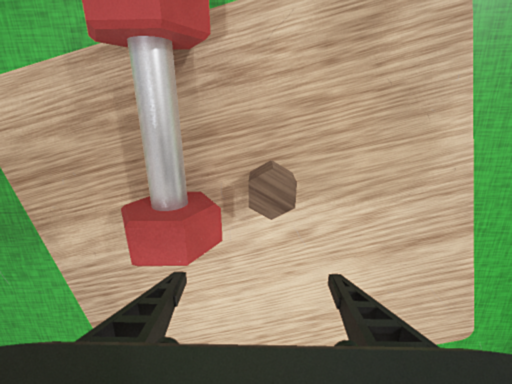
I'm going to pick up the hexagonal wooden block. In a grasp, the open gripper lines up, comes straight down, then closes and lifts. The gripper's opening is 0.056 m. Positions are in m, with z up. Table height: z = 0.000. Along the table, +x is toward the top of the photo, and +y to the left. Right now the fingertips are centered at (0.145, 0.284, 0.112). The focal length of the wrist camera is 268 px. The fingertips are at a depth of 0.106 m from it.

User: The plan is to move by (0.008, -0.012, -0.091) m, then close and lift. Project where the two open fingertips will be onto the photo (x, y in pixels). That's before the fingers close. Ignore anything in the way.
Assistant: (236, 188) and (314, 189)

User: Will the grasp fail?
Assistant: No.

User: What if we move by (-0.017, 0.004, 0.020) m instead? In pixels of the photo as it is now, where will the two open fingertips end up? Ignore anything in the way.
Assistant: (166, 353) and (326, 356)

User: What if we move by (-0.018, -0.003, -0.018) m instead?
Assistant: (205, 285) and (321, 287)
